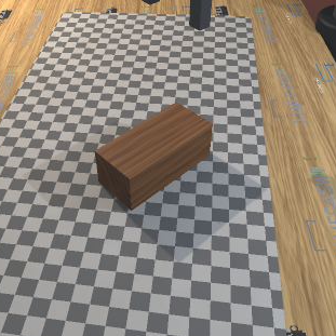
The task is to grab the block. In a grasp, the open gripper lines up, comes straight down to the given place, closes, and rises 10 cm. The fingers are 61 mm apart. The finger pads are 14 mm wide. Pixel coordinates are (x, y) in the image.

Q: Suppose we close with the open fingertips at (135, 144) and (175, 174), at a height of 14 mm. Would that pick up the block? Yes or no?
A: Yes
